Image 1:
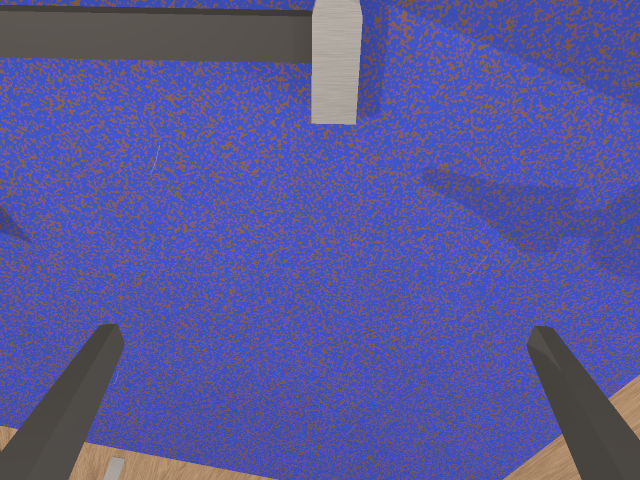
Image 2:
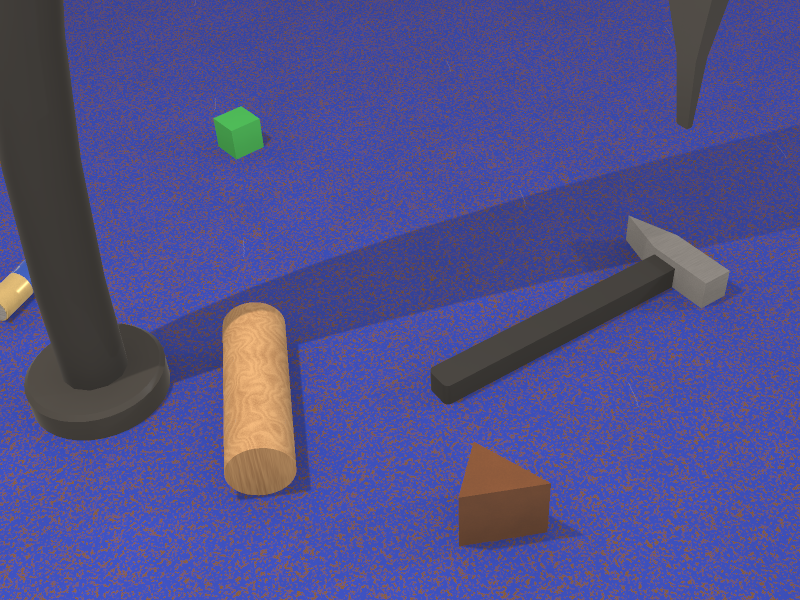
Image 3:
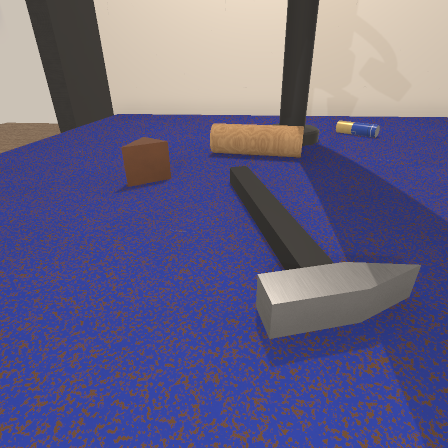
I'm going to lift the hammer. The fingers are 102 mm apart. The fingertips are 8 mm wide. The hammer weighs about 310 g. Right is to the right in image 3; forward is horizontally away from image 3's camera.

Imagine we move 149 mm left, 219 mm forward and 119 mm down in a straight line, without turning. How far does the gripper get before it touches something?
All the way
